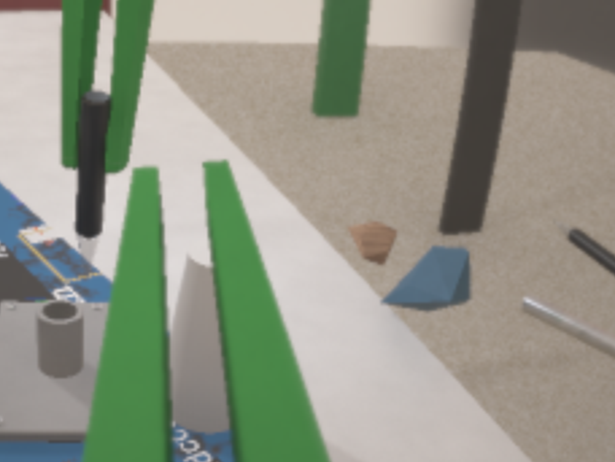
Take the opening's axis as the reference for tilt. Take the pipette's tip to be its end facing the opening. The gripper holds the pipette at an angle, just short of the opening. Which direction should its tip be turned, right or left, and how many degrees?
Right, 2 degrees
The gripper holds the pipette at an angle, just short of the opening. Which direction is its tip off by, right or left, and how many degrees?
Left, 2 degrees
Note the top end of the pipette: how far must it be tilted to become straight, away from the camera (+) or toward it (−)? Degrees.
11°
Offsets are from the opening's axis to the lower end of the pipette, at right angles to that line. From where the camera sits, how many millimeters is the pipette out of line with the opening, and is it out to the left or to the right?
9.8 mm, to the right
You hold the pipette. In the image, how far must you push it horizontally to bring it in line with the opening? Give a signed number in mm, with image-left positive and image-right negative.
+9.8 mm
